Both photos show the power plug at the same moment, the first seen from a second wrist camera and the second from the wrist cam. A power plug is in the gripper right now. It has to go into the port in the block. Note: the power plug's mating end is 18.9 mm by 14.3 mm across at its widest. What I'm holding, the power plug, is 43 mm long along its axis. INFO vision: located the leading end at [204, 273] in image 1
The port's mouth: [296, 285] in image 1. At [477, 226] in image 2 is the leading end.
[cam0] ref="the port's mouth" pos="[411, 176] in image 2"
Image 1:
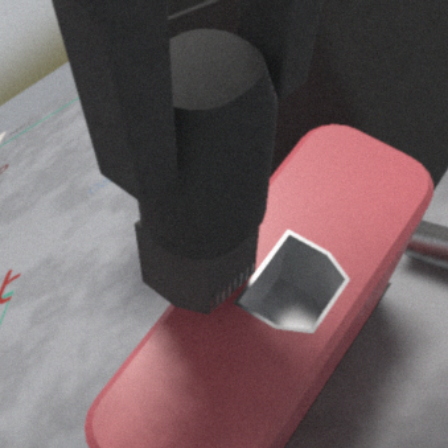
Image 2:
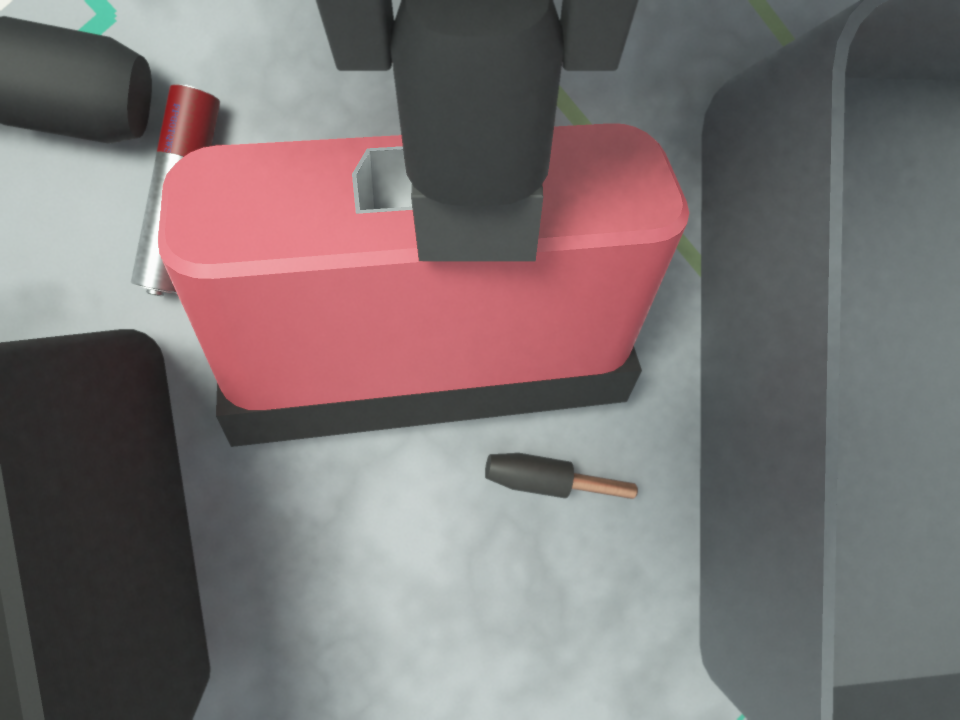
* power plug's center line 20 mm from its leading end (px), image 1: [203, 195]
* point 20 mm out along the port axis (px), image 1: [314, 221]
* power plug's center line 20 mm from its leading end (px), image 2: [477, 138]
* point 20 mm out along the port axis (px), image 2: [409, 80]
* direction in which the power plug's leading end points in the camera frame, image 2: [0.00, 0.47, 0.88]
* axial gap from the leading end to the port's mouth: 2.5 mm
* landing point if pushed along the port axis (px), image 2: [476, 237]
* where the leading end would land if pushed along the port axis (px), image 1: [203, 280]

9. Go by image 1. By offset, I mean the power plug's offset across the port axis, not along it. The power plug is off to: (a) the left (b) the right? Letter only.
a

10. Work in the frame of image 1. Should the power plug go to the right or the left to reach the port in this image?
The right

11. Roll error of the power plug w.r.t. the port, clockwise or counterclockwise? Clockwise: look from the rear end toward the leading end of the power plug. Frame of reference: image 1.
clockwise

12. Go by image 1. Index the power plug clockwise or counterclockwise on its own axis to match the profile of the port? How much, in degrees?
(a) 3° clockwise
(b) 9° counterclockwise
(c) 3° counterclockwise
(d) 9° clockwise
b

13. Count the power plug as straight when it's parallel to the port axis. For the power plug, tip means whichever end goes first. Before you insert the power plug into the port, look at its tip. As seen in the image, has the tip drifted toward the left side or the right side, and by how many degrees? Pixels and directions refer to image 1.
The right side, 2 degrees

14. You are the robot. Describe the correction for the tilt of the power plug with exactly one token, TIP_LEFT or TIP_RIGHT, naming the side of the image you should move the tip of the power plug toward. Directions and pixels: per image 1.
TIP_LEFT

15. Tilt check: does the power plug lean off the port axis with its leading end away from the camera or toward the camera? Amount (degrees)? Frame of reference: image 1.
6° toward

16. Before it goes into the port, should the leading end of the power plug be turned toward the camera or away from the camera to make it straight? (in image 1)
away

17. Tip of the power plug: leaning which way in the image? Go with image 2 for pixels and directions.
Right
